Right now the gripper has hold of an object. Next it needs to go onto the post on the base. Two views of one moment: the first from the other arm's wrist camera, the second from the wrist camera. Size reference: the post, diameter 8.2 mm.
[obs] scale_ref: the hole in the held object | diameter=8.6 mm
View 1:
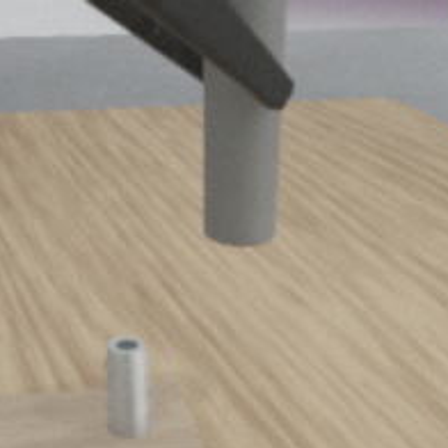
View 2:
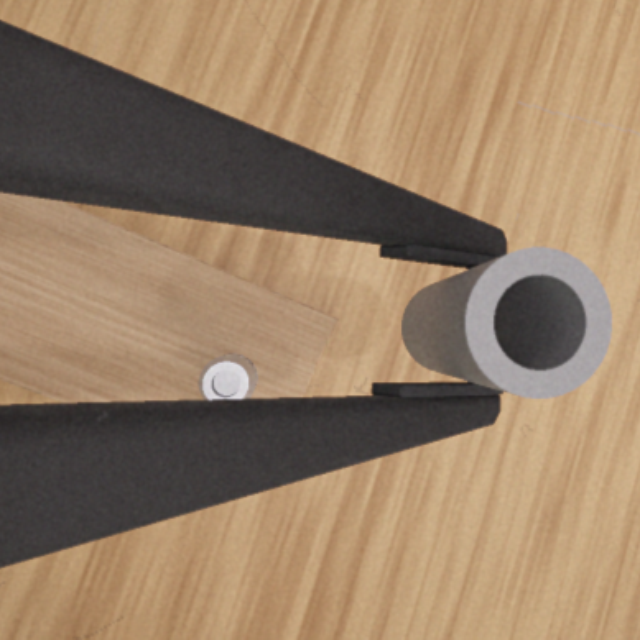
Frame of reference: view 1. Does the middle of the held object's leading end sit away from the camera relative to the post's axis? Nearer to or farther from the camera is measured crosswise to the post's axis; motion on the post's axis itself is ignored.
yes

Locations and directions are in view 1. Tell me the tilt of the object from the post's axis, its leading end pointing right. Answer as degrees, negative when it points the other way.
1

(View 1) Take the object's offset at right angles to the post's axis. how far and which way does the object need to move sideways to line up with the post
19.9 mm left
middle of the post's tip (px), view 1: (126, 344)
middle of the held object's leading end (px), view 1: (239, 234)
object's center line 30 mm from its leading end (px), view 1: (244, 54)
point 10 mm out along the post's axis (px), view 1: (124, 288)
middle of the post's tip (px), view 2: (225, 383)
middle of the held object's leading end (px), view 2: (447, 326)
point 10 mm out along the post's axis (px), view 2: (221, 387)
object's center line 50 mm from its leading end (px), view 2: (531, 322)
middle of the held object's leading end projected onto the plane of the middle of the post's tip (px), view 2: (435, 327)
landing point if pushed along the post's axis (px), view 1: (237, 289)

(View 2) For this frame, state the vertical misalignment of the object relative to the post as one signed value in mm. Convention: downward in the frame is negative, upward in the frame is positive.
+8.3 mm
